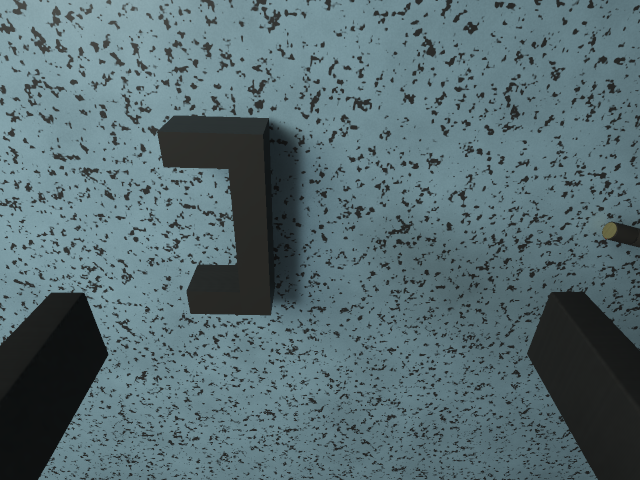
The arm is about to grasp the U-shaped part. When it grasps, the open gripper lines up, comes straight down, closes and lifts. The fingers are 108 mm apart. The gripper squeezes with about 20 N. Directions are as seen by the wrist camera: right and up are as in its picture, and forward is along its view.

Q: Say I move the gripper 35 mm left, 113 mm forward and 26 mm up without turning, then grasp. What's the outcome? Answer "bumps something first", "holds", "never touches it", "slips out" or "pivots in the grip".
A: holds
